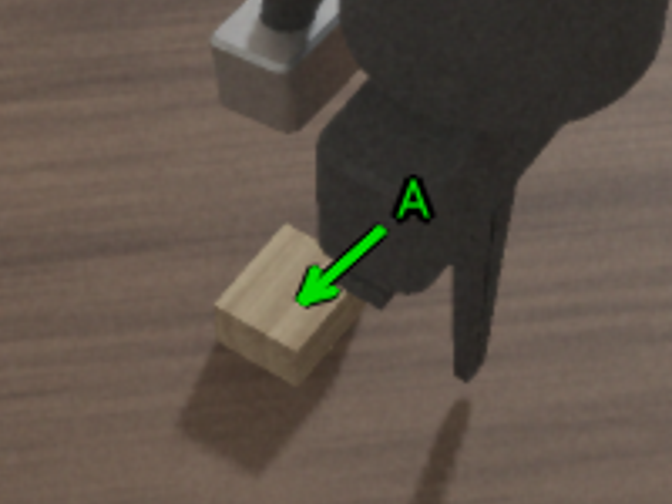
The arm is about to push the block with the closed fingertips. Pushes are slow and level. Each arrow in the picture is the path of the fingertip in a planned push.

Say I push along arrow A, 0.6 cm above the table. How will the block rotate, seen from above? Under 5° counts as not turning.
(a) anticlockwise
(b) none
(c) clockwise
b
